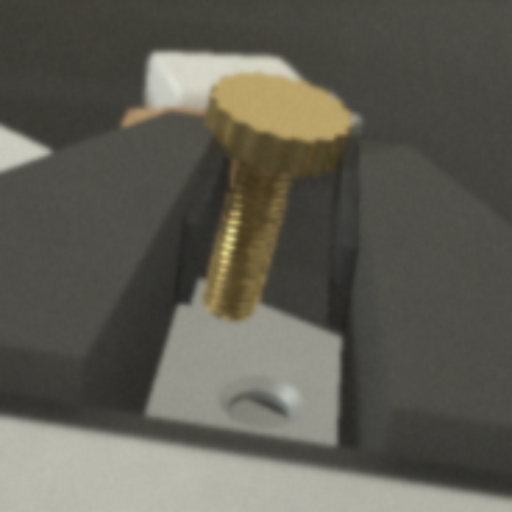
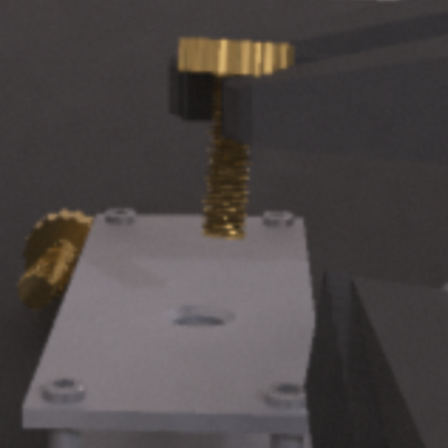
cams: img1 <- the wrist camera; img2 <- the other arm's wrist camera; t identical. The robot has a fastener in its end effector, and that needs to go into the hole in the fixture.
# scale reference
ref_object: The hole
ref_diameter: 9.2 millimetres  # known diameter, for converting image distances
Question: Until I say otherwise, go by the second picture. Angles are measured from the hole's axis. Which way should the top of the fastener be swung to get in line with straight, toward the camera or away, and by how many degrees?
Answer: Toward the camera, 9°
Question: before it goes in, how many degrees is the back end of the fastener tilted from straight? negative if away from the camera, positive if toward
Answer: -9°
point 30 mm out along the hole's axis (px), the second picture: [199, 143]
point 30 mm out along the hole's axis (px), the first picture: [288, 213]
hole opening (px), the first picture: [261, 400]
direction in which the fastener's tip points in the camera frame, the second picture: [-0.07, 1.00, 0.02]
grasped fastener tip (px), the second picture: [223, 236]
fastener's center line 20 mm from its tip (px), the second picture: [231, 116]
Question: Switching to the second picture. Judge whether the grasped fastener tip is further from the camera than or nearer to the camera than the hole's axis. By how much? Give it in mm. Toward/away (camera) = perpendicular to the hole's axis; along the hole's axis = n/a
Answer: 5.4 mm nearer
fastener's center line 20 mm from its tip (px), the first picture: [260, 185]
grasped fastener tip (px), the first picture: [228, 305]
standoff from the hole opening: 15.3 mm
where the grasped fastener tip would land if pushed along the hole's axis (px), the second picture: [222, 325]
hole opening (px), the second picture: [199, 315]
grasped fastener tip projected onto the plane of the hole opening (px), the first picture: [216, 399]
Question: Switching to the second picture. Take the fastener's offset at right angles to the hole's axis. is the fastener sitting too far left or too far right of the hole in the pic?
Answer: too far right
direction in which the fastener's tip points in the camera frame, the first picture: [-0.24, 0.90, 0.35]
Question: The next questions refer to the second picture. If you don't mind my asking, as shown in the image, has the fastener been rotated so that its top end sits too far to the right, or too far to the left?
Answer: Its top end sits 4° too far to the right.
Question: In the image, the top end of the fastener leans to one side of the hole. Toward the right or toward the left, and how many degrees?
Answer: Toward the right, 4°
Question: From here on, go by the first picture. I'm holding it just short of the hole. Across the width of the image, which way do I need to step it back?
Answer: To the right.
